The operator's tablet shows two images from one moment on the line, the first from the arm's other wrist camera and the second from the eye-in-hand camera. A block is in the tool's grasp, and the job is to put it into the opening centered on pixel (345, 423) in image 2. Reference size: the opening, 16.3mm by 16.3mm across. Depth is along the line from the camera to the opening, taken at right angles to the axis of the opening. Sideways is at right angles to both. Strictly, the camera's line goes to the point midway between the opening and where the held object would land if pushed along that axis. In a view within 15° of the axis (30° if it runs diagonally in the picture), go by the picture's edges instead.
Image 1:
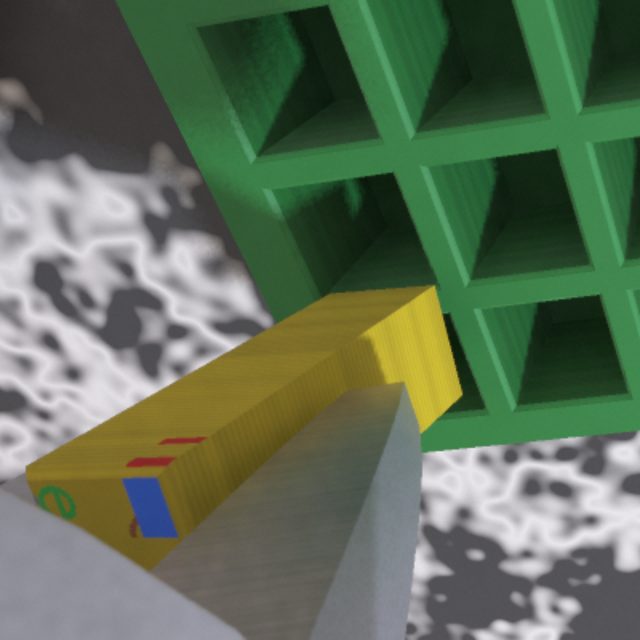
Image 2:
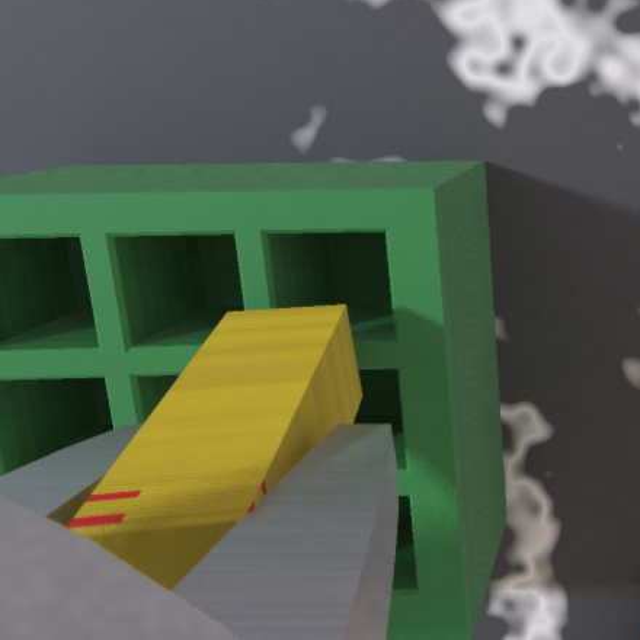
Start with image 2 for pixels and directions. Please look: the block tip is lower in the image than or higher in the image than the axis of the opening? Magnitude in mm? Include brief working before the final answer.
Tip at (299, 352), opening at (345, 423)
Gap along the axis ≈ 4.5 mm
Pushed straight in, it lands at (312, 341)
Its miss has a component of 82.6 px up in the image
Scale that way ≈ 6.4 px/mm
Offset = 82.6 / 6.4 = 12.9 mm
Answer: 12.9 mm higher
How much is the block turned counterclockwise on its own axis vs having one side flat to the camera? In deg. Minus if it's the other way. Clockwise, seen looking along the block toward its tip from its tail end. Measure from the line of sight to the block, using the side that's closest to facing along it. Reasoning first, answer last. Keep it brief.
Across its tip, its midline runs from (248, 356) to (349, 348)
Square to the camera, that would run from (250, 333) to (346, 370)
So it's rolled about 32° counterclockwise
Answer: +32
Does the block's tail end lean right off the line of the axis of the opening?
yes
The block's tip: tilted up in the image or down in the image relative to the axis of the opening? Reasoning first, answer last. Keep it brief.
Tip at (299, 352)
30 mm back along its center line: (221, 500)
If it were straight, that would be at (176, 452)
The difference has a component of 53.5 px down in the image
At about 8.84 px/mm, that's 53.5 / 8.84 = 6.1 mm
Its tail end leans asin(6.1 / 30) = 12° that way, so its tip points up in the image
Answer: up
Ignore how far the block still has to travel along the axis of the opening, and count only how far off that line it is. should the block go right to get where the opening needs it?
yes
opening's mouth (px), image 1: (354, 240)
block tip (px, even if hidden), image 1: (400, 341)
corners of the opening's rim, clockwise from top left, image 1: (268, 192), (391, 174), (435, 287), (319, 301)
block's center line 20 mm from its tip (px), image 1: (292, 420)
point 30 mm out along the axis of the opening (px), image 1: (210, 391)
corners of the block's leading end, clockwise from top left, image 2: (237, 314), (341, 307), (356, 388), (258, 396)
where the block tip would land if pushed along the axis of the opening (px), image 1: (414, 321)
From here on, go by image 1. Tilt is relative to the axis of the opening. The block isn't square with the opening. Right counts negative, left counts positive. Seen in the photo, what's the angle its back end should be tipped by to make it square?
-13°
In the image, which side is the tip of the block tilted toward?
Right
